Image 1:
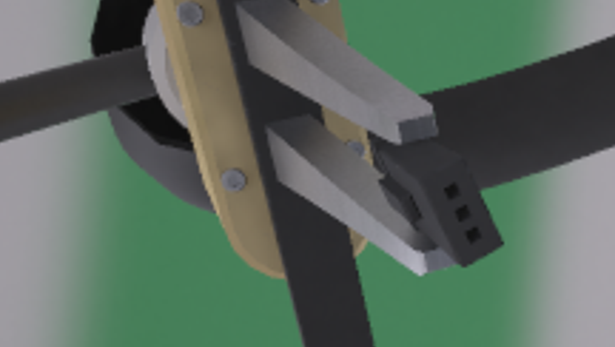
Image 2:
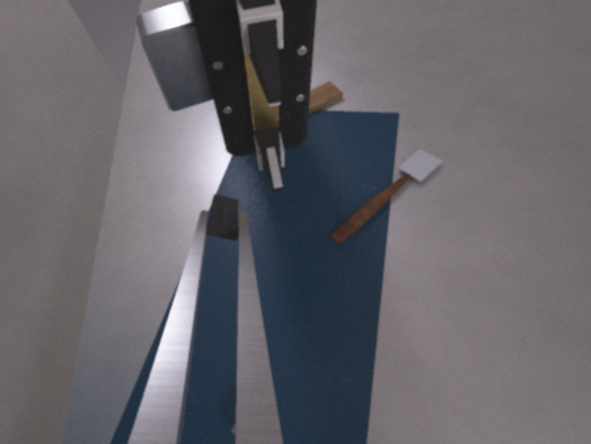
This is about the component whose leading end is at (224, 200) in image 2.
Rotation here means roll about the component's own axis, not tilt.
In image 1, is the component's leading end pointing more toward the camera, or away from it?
Toward
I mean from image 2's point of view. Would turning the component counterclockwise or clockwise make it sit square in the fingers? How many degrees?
Counterclockwise, 15°
